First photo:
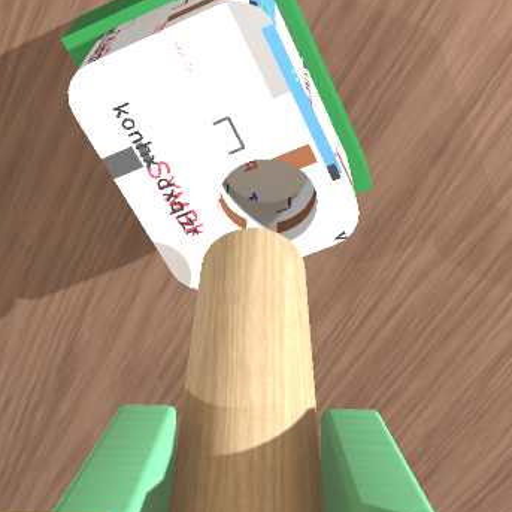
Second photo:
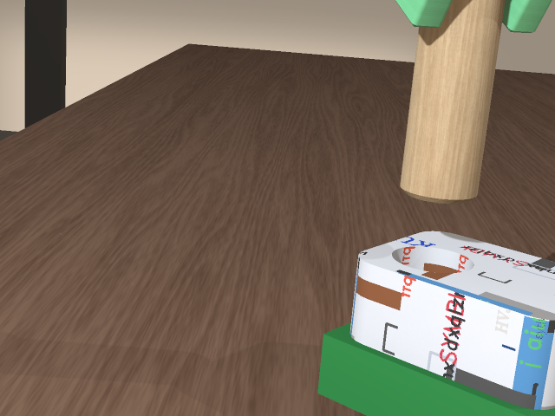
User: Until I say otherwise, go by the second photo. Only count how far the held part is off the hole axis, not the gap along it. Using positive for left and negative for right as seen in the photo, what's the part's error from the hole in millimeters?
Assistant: +1.1 mm
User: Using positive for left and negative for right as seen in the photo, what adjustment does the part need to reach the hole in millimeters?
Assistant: -1.1 mm
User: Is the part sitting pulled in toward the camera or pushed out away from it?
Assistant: Pushed out away from the camera, 7.3 mm.
